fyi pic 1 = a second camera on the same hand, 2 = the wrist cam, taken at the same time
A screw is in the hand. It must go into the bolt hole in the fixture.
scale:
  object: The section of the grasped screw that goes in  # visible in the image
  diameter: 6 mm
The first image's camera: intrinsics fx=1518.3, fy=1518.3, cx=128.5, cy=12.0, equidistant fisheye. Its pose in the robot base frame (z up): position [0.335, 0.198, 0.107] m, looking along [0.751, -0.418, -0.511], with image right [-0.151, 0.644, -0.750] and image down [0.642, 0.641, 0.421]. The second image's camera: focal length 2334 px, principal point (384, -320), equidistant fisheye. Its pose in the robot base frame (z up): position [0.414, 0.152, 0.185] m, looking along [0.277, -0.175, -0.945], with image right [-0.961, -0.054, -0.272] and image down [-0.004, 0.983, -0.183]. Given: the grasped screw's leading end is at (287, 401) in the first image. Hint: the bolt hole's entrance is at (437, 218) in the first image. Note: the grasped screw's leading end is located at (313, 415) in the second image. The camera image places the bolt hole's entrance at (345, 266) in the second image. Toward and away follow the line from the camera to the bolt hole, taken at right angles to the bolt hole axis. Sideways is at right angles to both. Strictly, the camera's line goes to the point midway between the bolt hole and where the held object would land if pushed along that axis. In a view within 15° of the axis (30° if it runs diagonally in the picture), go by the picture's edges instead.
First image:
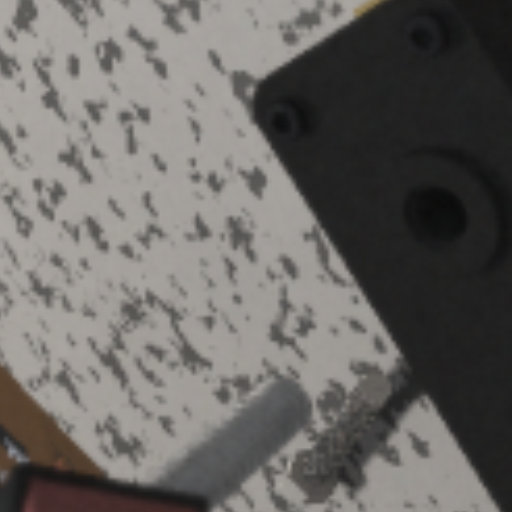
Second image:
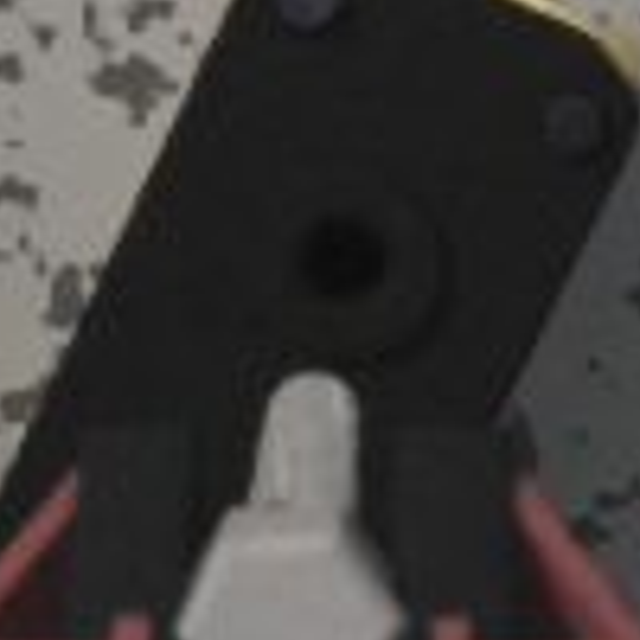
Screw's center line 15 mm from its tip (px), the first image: (193, 482)
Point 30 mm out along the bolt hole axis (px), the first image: (289, 349)
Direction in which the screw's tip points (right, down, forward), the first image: [0.61, -0.29, 0.74]
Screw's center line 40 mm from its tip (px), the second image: (292, 609)
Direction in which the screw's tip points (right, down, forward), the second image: [0.00, 0.08, 1.00]
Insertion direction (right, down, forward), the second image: [0.03, 0.07, 1.00]
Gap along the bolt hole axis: 35 mm
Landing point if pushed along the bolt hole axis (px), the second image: (342, 310)
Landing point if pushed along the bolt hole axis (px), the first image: (462, 239)

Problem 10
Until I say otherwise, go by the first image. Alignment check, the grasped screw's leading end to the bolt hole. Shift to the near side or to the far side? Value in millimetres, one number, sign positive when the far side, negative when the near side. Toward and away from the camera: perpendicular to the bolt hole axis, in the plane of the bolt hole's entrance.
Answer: 1

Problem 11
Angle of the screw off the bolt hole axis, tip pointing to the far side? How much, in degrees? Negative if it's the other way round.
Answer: 2

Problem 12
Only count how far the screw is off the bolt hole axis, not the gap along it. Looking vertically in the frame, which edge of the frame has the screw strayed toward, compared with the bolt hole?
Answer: The bottom edge

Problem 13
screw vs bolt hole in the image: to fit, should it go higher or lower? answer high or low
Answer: high

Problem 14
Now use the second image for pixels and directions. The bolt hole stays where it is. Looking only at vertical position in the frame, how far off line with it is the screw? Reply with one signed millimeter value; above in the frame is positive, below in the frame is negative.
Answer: -4 mm

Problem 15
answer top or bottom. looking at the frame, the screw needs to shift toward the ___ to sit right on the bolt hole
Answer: top
